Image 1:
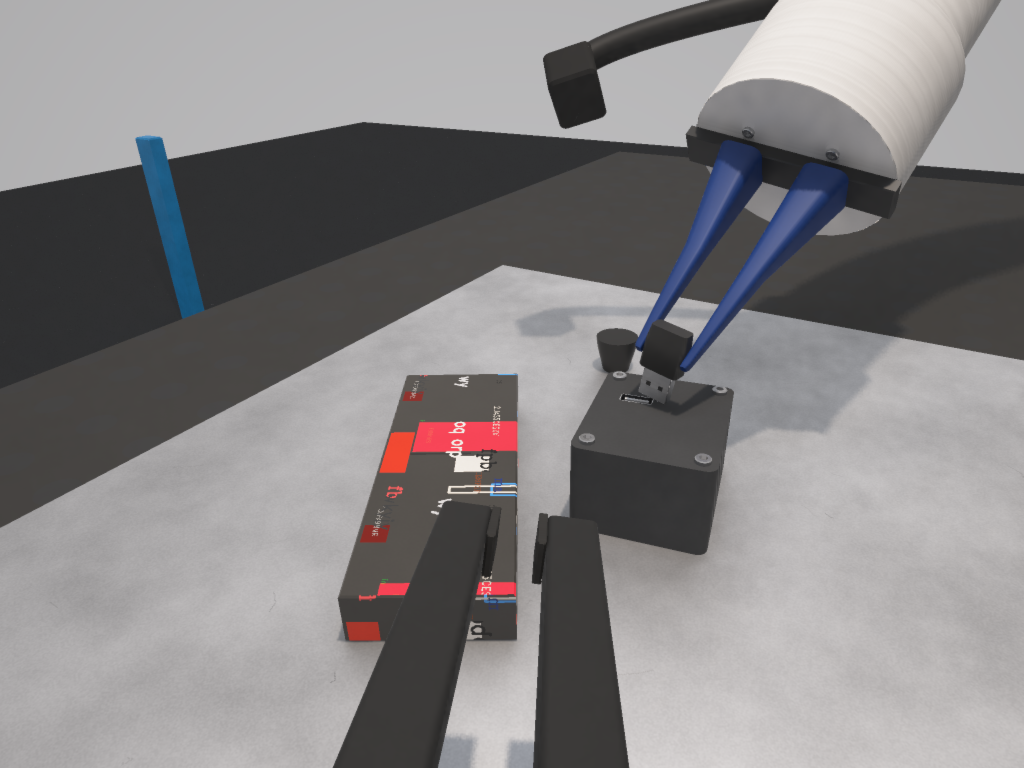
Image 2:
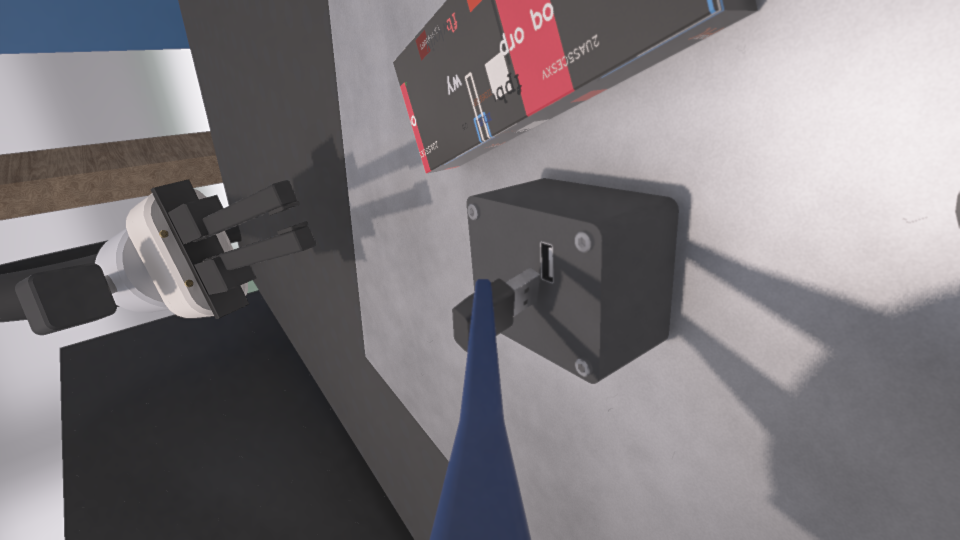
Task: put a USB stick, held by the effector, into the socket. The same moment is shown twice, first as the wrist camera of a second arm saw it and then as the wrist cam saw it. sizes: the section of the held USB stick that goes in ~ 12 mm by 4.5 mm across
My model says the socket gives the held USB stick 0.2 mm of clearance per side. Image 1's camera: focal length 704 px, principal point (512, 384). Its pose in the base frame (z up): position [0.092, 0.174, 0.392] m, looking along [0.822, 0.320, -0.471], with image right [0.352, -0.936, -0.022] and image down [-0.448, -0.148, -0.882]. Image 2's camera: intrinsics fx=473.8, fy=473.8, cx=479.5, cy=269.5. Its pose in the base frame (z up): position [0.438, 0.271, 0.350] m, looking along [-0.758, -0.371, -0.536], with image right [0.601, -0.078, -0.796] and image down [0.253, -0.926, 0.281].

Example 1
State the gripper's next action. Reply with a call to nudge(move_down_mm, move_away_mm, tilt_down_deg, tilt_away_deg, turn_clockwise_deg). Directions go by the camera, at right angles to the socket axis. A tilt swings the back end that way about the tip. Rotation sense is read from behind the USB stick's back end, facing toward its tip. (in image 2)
nudge(-4.9, -5.4, -9, -4, -19)
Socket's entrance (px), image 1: (636, 399)
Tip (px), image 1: (653, 396)
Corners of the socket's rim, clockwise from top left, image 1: (622, 394), (653, 398), (650, 404), (619, 399)
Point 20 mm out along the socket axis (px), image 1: (639, 354)
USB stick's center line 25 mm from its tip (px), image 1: (669, 340)
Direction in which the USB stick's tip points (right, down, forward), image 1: [-0.14, 0.85, 0.51]
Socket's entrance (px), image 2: (546, 262)
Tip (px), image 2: (534, 284)
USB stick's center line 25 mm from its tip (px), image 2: (473, 322)
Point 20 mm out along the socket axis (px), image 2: (497, 281)
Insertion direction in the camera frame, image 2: [0.80, -0.28, 0.54]
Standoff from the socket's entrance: 3.7 mm
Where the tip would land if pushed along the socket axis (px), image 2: (542, 281)
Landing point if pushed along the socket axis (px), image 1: (652, 404)
